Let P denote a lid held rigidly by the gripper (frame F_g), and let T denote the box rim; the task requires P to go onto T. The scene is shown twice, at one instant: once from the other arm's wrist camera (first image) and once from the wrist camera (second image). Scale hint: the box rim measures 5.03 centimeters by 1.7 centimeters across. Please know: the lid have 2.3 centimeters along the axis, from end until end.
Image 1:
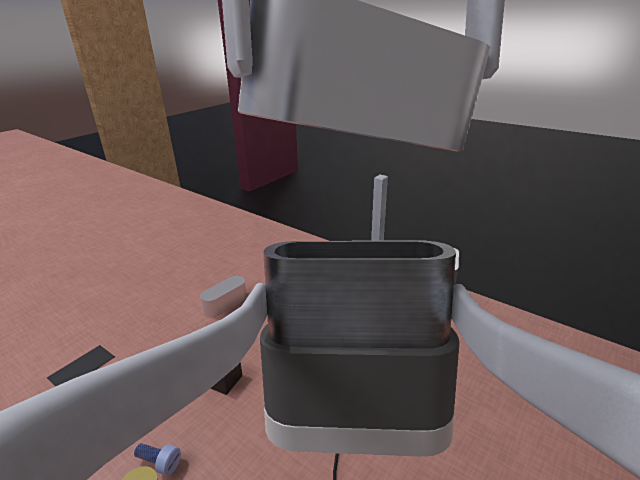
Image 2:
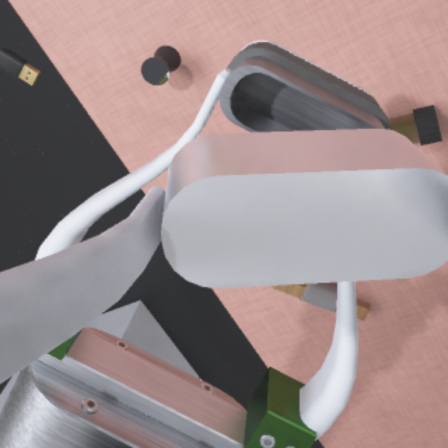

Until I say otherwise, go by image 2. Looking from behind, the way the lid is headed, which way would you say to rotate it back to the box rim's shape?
Clockwise.
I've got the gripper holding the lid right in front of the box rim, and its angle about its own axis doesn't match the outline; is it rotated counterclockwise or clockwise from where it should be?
It's rotated 27° counterclockwise from where it should be.
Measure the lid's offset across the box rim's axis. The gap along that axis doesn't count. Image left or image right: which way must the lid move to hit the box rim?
Image right
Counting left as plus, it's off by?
3 mm
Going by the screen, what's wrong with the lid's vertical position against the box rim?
It's low
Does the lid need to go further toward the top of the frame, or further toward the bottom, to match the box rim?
Further toward the top
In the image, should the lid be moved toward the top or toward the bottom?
Top
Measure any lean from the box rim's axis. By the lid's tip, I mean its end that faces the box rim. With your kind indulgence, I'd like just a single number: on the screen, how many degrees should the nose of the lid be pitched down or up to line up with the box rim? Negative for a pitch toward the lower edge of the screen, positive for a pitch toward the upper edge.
-5°
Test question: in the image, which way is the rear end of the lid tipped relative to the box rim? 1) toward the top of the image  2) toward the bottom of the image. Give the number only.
2
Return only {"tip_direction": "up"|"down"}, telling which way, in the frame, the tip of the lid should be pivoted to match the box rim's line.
{"tip_direction": "down"}
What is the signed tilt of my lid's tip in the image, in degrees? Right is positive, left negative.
-10°
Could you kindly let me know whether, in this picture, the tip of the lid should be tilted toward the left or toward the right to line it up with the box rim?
The tip should be tilted toward the right.
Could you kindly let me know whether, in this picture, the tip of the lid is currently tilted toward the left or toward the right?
The tip is tilted toward the left.
